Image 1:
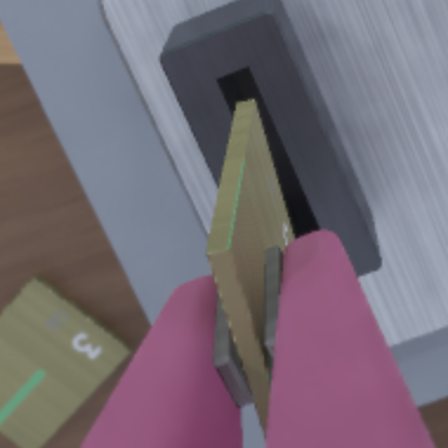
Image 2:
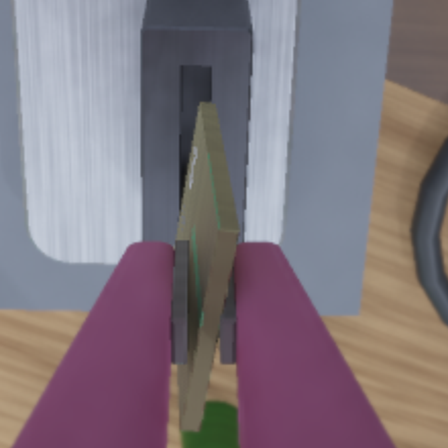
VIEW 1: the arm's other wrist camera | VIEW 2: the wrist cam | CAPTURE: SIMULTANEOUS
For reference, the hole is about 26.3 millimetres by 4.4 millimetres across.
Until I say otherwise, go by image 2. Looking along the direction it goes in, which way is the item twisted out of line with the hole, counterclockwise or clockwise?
It's twisted 8° clockwise out of line.
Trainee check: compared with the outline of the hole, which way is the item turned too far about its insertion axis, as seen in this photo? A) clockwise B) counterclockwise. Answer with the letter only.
A
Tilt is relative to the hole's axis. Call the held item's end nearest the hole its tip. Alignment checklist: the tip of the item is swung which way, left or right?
left
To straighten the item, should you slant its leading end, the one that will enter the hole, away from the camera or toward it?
toward
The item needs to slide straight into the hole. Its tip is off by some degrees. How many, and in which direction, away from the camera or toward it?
3 degrees, away from the camera.
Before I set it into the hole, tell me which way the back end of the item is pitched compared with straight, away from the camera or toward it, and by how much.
Toward the camera by 3°
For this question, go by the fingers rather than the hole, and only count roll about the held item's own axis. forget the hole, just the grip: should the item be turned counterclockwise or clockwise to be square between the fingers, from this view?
counterclockwise
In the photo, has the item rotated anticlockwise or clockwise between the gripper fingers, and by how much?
It has rotated 9° clockwise between the fingers.
